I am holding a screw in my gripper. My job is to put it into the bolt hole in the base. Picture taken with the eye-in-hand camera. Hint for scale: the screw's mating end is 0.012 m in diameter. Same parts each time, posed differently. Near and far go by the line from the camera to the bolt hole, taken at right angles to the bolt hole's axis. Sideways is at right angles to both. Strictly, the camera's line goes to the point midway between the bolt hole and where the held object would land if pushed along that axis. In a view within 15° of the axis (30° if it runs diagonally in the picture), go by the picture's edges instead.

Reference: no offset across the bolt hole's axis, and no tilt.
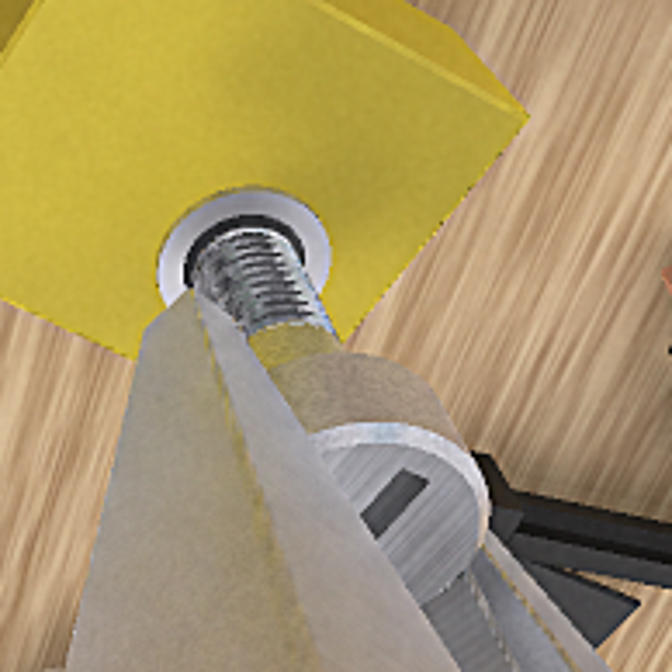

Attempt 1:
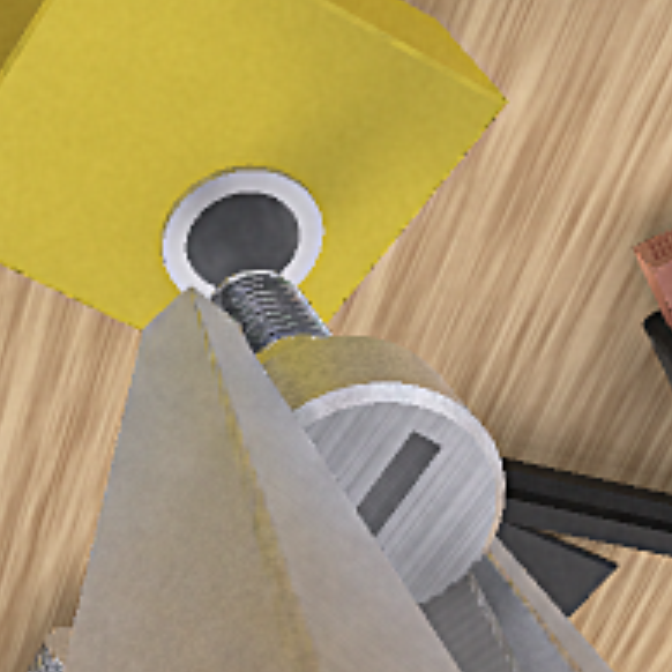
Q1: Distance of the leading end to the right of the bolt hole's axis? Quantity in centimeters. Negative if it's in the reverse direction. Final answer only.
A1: -0.2
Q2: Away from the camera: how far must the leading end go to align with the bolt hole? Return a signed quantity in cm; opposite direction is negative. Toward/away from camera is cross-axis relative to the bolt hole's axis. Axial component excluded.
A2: -0.1
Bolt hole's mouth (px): [242, 241]

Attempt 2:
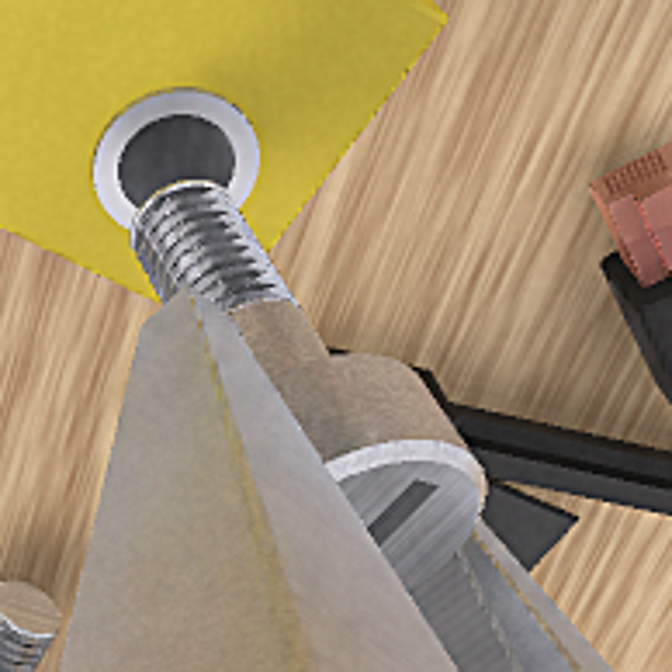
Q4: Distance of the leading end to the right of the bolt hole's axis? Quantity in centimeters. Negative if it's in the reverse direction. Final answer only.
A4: -0.2
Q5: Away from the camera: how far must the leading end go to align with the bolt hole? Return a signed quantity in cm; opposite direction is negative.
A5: 0.1
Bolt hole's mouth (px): [176, 167]

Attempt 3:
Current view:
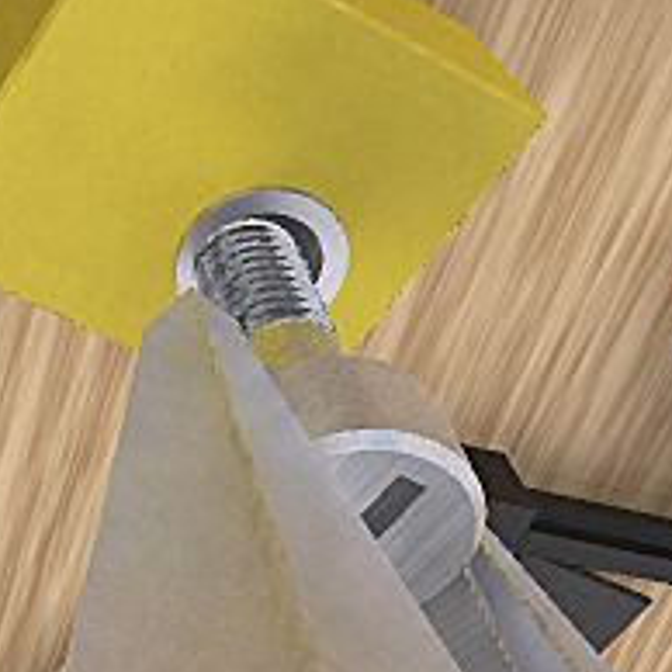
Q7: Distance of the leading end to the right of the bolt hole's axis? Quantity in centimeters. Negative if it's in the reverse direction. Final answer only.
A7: -0.2
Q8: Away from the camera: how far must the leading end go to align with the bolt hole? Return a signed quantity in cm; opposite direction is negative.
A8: 0.2
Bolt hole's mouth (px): [262, 266]

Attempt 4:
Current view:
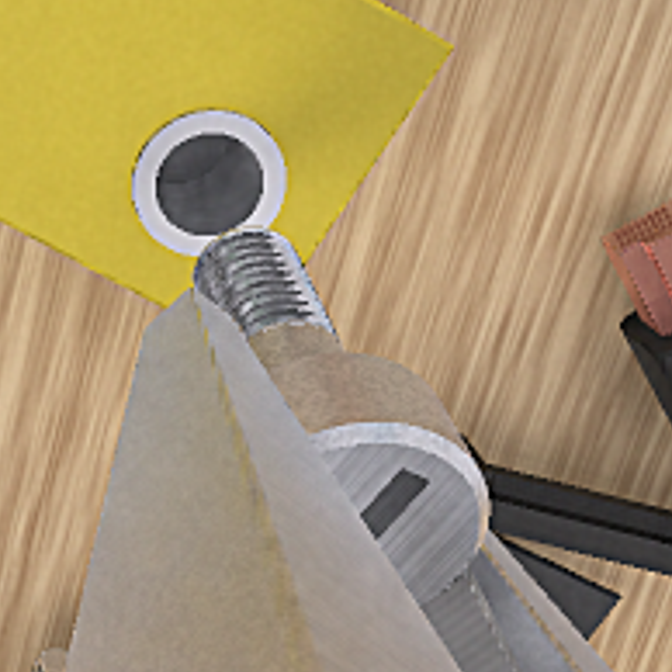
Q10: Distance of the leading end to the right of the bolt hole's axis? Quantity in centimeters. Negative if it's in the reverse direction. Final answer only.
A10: -0.2
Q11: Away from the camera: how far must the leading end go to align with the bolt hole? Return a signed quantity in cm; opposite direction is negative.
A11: -0.2
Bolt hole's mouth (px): [209, 185]

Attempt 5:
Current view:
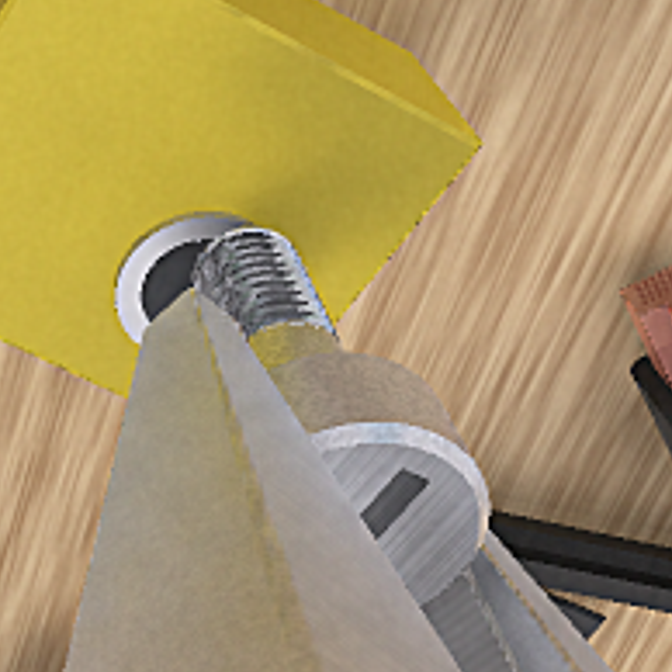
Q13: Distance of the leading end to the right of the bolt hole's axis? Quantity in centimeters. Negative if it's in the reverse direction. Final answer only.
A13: 0.5
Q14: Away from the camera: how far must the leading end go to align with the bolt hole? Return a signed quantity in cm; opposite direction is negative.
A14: 0.1
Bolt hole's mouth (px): [201, 291]
